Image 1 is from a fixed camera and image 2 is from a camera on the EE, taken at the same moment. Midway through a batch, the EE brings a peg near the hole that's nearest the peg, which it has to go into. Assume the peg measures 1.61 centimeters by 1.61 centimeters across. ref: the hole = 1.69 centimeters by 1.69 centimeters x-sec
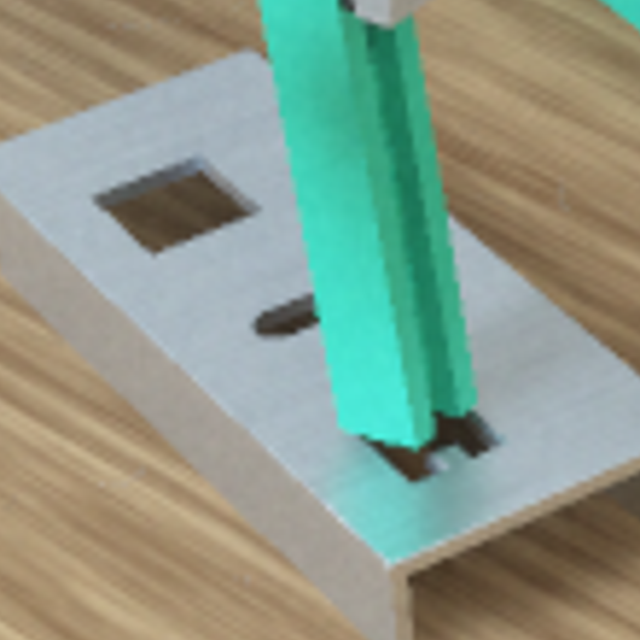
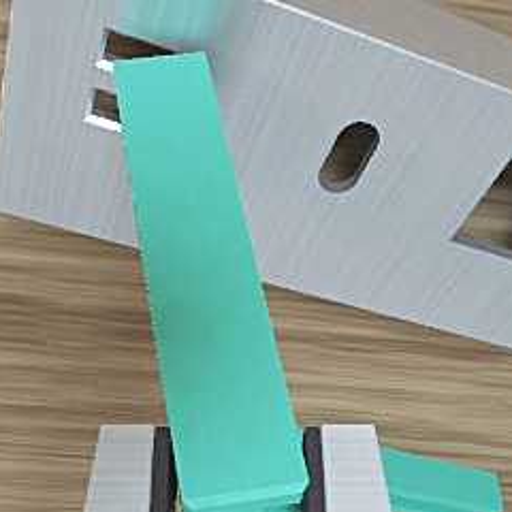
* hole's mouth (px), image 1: (429,435)
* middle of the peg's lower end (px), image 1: (410,421)
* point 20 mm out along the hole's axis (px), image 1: (421,333)
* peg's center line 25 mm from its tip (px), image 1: (385,281)
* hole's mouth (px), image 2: (144,92)
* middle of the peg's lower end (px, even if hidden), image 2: (161,94)
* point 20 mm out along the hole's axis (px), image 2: (137,163)
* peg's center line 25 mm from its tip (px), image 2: (180,192)
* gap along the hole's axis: 1.8 mm
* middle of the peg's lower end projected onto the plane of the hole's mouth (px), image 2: (161,88)
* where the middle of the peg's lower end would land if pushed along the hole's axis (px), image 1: (410,430)

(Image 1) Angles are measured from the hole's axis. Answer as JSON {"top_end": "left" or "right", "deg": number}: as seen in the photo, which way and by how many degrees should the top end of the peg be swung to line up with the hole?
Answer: {"top_end": "right", "deg": 5}

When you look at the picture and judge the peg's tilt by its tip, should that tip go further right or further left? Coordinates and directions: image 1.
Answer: The tip should go further left.

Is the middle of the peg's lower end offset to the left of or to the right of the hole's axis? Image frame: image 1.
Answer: left

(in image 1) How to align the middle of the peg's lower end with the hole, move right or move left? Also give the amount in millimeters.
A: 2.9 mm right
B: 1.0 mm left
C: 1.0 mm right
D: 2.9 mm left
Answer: A

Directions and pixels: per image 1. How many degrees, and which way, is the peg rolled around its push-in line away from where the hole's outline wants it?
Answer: 20° counterclockwise.

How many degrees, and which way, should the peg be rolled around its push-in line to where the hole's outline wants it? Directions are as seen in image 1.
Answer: 20° clockwise.

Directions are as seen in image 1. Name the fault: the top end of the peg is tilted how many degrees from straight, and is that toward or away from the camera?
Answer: 9 degrees away from the camera

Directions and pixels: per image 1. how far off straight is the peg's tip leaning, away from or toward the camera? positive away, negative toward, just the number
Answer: -9°
